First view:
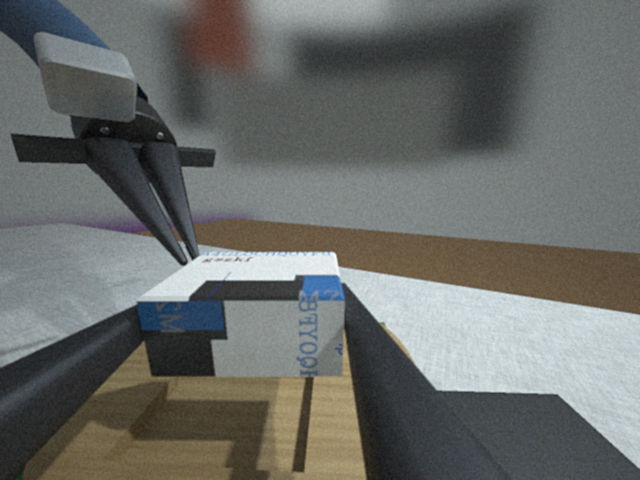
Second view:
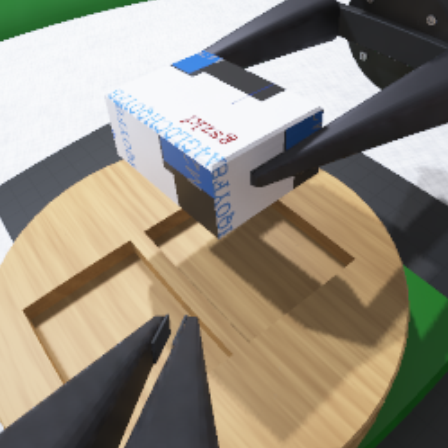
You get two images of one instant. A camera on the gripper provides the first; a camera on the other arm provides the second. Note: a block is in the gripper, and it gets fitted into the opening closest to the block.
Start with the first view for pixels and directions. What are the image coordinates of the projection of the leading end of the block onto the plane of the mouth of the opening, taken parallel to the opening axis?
[265, 403]

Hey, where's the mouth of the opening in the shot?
[232, 400]

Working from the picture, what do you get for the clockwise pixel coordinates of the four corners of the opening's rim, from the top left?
[188, 357], [315, 362], [304, 472], [102, 459]

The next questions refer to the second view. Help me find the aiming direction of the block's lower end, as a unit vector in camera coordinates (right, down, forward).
[-0.01, 0.67, 0.74]

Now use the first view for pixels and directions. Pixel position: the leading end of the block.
[262, 336]

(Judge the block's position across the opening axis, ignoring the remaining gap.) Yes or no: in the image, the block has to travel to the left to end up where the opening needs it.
Yes

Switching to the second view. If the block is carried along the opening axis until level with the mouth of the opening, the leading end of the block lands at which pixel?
[222, 224]

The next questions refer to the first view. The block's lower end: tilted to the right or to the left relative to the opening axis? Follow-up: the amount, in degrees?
Right, 1.2°

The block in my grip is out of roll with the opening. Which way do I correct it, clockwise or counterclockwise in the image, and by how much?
Clockwise, by 2.9°.

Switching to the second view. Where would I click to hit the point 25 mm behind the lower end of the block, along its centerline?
[207, 104]

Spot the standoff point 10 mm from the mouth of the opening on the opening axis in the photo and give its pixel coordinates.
[242, 227]

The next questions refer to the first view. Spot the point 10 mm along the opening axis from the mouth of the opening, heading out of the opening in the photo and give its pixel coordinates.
[230, 380]

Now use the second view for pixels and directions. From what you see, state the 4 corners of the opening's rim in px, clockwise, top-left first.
[143, 231], [242, 172], [355, 258], [248, 342]

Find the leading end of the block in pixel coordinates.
[213, 164]

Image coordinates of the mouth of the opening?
[244, 244]

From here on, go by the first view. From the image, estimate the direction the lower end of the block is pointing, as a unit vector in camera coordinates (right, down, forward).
[0.00, 0.97, 0.25]

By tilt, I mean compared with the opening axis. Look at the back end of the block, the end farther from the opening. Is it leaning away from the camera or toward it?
Toward it

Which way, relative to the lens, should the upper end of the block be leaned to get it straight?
Away from the lens

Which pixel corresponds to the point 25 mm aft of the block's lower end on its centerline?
[258, 277]

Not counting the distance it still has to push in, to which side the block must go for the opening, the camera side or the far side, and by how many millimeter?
To the far side, 5.3 mm.

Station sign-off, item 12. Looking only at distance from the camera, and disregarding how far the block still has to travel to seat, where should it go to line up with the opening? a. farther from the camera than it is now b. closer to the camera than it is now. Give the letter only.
a

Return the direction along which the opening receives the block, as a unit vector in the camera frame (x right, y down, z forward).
[-0.01, 0.98, 0.21]
